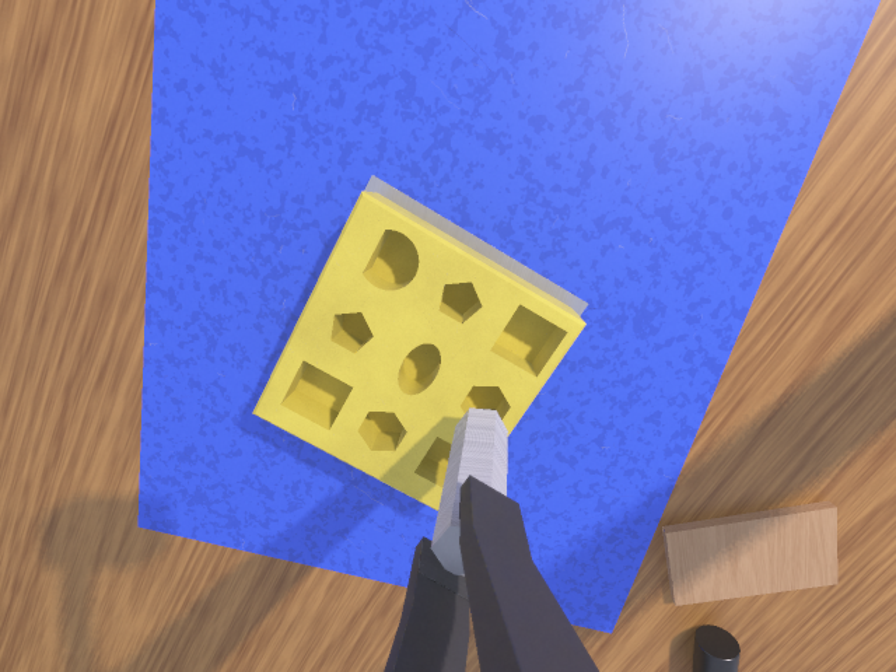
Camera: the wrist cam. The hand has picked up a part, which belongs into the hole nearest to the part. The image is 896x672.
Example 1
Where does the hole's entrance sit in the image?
(485, 406)
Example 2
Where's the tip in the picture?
(481, 428)
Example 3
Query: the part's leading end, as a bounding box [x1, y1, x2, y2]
[457, 408, 506, 448]
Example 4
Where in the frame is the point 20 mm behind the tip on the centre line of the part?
(478, 454)
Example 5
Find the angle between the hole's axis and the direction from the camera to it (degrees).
25
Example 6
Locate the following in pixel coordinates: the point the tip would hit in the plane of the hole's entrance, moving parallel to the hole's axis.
(480, 413)
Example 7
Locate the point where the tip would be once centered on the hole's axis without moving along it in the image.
(486, 421)
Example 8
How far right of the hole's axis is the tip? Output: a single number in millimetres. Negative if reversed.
-2
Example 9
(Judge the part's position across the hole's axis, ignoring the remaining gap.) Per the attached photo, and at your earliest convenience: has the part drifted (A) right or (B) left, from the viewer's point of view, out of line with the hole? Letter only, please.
B
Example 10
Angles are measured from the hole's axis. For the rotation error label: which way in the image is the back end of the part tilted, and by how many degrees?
Left, 5°
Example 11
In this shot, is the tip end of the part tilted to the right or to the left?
It's tilted to the right.
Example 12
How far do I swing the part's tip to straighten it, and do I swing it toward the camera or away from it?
6°, away from the camera
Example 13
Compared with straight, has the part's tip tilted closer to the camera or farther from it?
Closer to the camera.
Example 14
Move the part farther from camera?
No
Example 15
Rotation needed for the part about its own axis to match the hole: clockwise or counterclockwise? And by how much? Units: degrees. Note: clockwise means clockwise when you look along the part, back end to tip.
2° counterclockwise
